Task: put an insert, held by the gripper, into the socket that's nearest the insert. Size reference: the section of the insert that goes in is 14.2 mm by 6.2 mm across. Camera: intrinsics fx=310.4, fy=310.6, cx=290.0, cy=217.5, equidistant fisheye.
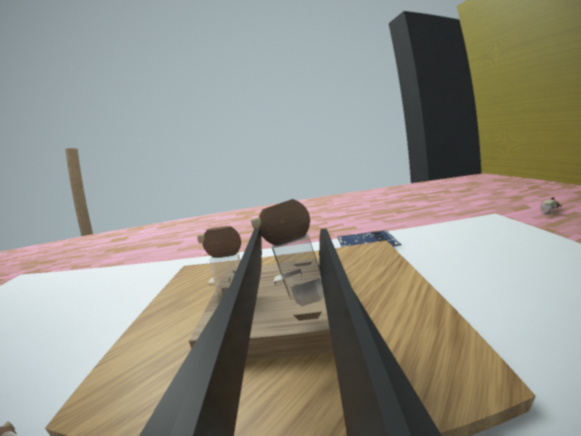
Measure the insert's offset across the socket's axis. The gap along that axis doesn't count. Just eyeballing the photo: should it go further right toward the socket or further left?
It should go further left.
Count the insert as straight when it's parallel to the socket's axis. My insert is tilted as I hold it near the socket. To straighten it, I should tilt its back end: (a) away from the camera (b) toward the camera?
b
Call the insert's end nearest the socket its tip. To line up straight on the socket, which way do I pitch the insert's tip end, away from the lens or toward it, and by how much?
Away from the lens, 7°
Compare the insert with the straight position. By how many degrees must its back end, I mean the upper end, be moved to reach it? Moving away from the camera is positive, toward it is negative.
-7°
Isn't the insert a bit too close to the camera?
Yes
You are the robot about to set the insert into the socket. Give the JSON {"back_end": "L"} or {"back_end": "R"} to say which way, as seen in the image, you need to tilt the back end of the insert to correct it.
{"back_end": "R"}
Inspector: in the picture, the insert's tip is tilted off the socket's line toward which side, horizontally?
Right
